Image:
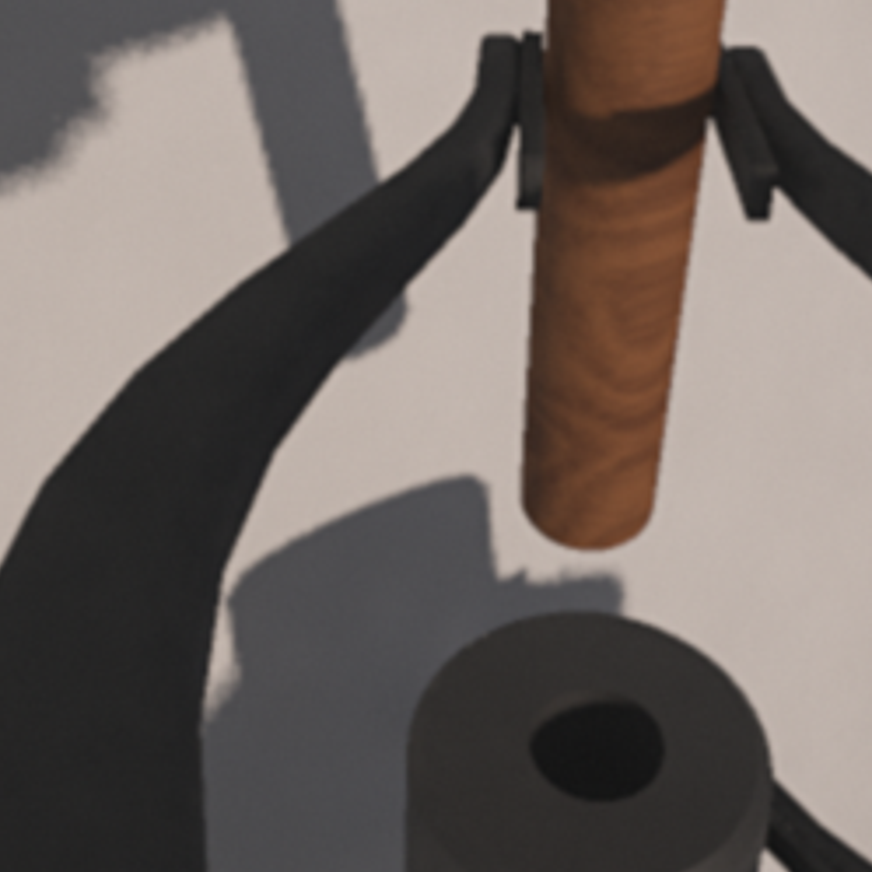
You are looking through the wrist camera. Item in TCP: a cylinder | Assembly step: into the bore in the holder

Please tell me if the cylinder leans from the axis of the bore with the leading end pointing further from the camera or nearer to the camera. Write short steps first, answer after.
Leading end at (586, 504)
50 mm back along its center line: (614, 220)
If it were straight, that would be at (612, 177)
The difference has a component of 35.4 px nearer to the camera
At about 3.56 px/mm, that's 35.4 / 3.56 = 9.9 mm
Its rear end leans asin(9.9 / 50) = 11° that way, so its leading end points further from the camera
Answer: further
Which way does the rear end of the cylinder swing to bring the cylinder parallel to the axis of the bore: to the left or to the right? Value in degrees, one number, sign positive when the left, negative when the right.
1
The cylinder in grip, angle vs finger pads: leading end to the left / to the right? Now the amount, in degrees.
0°
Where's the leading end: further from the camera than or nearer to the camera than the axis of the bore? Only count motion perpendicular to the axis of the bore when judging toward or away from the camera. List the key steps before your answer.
Leading end at (586, 504), bore at (596, 742)
Gap along the axis ≈ 30.8 mm
Pushed straight in, it lands at (572, 673)
Its miss has a component of 65.8 px further from the camera
Scale that way ≈ 5.59 px/mm
Offset = 65.8 / 5.59 = 11.8 mm
Answer: further
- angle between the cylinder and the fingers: 79°
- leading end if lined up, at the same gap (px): (613, 566)
